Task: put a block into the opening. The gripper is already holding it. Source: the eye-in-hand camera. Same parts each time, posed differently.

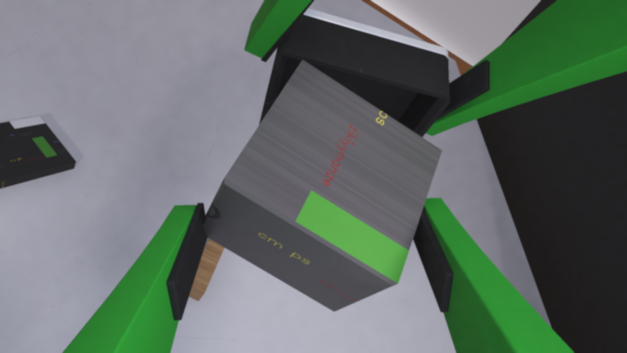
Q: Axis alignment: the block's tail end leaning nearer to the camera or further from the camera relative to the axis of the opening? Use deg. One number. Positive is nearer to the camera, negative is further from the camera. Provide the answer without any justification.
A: 5
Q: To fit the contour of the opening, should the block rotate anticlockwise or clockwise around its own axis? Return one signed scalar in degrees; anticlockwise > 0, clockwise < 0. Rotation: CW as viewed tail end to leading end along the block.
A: 8
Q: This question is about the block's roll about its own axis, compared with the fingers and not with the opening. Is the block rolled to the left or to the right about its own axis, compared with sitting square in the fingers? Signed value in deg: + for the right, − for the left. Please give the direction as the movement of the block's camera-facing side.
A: 24
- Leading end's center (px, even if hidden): [347, 135]
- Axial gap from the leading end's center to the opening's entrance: 11.9 mm

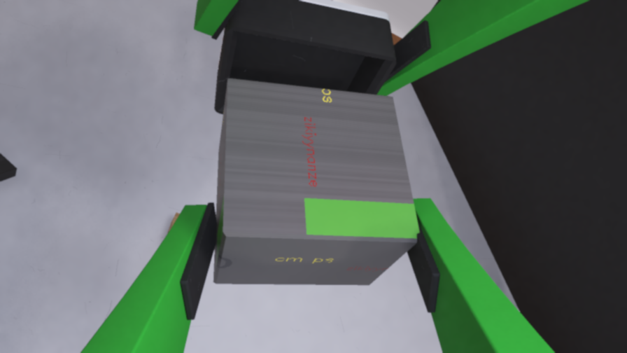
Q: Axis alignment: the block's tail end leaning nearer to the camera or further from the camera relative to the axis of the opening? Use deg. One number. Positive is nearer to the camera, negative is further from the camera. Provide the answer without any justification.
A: 1
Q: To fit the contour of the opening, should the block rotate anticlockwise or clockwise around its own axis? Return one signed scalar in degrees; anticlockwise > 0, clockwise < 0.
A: -2
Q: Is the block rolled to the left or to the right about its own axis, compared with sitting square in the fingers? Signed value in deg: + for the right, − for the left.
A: 14
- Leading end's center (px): [299, 123]
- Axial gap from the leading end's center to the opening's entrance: 23.1 mm

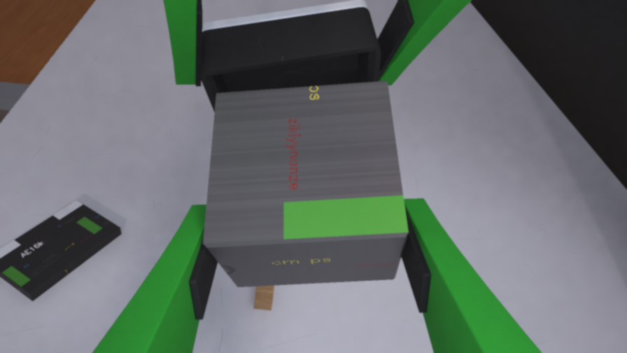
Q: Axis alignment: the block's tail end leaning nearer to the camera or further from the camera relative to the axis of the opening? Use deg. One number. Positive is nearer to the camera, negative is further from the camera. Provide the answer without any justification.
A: 1
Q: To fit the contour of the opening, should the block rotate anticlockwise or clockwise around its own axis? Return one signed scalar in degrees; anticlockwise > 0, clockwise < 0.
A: -1
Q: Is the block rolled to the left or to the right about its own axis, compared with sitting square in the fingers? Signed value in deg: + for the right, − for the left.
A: -4
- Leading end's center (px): [306, 122]
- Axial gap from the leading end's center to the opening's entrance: 14.8 mm

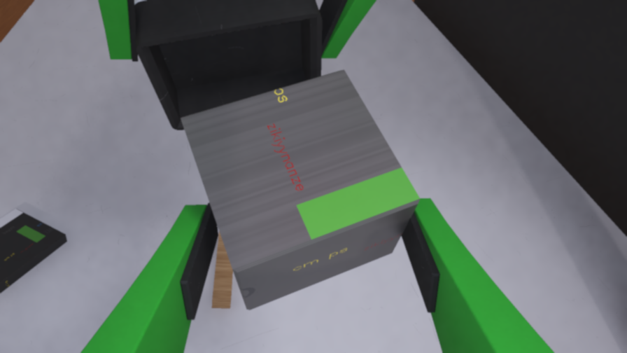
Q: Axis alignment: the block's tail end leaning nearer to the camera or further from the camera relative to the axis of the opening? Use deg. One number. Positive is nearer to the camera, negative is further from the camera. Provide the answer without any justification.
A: -1
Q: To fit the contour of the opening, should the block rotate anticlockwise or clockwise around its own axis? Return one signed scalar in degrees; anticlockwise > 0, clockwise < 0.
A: 2
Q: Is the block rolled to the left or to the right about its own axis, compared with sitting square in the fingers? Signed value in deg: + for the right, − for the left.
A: 2
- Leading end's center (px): [267, 128]
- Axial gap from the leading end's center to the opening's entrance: 24.8 mm

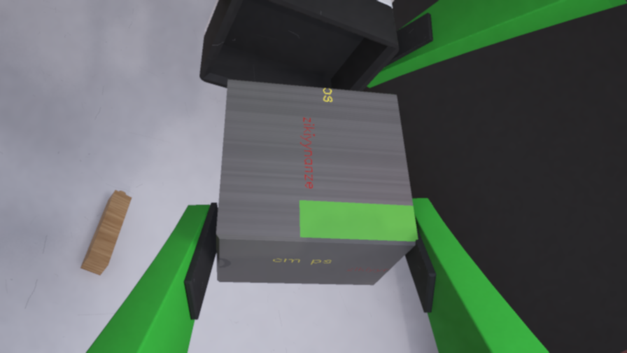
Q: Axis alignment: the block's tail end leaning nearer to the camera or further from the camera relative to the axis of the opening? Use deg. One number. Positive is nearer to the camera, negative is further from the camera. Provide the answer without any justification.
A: 0
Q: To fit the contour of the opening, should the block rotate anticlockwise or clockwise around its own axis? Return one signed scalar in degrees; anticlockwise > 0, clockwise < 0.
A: -17
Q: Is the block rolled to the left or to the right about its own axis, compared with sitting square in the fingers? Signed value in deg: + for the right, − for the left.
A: 10
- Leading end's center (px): [304, 122]
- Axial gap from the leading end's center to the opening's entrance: 25.8 mm

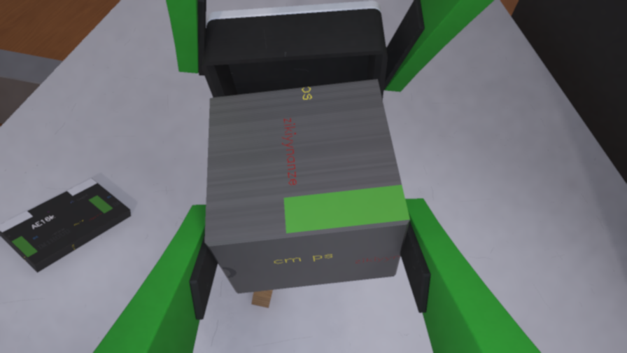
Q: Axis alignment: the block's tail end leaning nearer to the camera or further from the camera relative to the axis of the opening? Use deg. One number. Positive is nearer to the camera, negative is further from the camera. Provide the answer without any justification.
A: 4
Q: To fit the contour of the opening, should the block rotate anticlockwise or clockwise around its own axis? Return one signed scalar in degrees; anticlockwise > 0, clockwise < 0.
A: 0
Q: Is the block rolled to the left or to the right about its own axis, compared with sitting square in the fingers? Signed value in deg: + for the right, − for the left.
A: -3
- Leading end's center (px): [298, 126]
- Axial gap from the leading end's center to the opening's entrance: 12.6 mm

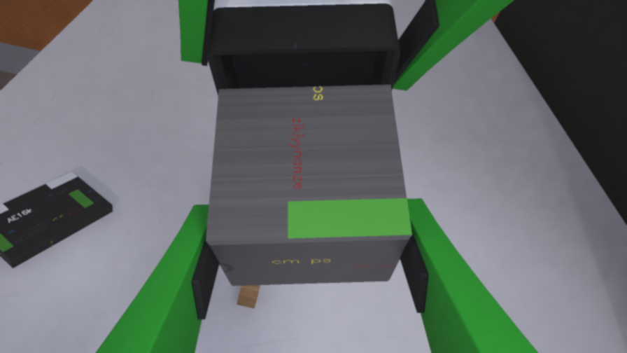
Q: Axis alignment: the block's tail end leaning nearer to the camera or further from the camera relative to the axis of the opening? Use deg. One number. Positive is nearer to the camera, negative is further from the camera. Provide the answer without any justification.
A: 0
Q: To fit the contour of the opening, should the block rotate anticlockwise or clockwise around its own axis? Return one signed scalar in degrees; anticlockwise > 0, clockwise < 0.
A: 0
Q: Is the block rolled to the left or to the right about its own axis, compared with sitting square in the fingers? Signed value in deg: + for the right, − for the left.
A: 0
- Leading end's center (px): [305, 122]
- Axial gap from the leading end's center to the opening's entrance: 10.9 mm

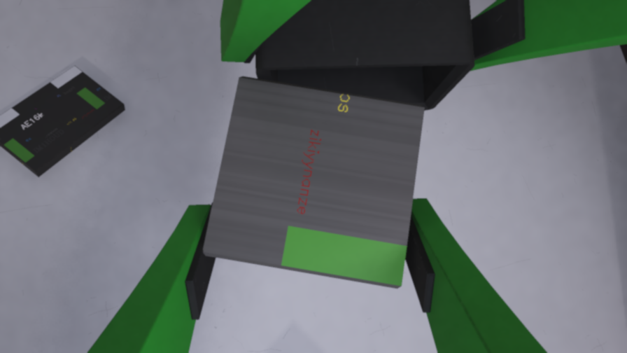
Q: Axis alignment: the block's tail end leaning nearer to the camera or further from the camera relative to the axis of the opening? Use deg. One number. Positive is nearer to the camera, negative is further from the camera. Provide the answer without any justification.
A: 4
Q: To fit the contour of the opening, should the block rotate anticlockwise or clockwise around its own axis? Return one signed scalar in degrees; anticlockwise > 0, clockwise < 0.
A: 0
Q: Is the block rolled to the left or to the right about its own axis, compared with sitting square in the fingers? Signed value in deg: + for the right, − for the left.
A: 0
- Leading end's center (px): [328, 112]
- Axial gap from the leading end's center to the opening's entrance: 6.2 mm
